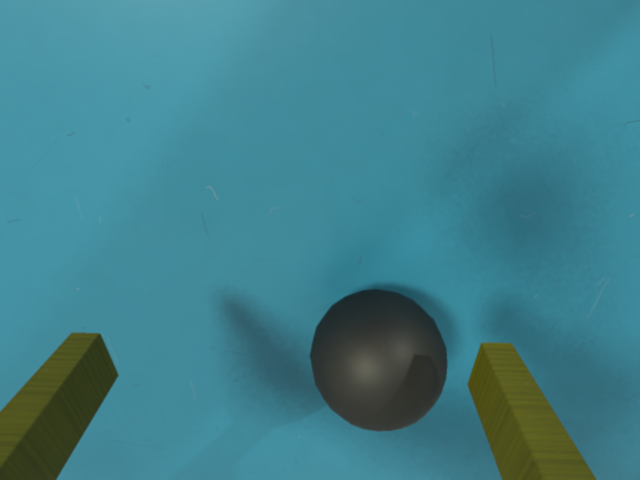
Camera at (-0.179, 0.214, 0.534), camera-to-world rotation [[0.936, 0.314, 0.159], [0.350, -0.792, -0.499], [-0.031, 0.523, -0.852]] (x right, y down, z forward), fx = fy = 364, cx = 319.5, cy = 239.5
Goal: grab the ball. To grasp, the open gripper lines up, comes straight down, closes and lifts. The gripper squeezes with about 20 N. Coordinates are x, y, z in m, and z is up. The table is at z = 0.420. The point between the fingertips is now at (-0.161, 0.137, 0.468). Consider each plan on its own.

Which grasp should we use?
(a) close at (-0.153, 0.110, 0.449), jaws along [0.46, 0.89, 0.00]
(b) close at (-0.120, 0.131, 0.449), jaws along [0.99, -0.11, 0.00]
(b)

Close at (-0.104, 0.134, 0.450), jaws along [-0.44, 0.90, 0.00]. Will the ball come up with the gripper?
No.

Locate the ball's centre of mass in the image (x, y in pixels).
(376, 356)

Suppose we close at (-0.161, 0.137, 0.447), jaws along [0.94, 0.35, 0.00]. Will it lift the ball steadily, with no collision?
No

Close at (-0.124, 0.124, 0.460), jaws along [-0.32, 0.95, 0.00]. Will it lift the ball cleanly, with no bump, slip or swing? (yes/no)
no

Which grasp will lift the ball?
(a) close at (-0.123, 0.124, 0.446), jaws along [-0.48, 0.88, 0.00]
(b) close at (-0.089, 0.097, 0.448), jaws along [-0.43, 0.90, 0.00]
(a)

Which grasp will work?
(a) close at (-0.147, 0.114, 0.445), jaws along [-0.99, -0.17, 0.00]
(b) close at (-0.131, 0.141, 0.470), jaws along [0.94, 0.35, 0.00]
(a)
